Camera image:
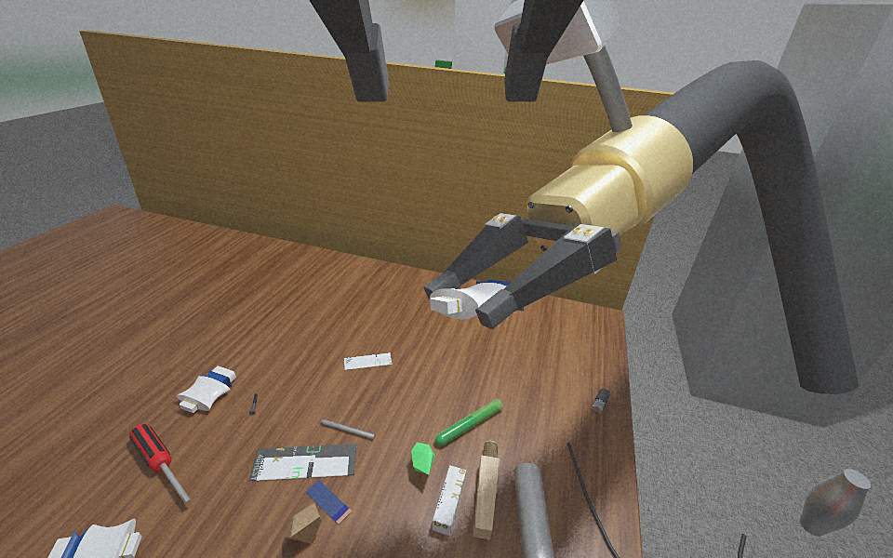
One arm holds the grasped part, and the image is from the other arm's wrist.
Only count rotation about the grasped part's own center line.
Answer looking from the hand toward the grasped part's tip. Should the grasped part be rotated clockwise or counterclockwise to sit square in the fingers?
counterclockwise

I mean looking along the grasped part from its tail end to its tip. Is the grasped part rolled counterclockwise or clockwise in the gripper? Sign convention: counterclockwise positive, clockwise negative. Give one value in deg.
-8

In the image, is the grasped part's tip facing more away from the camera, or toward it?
toward
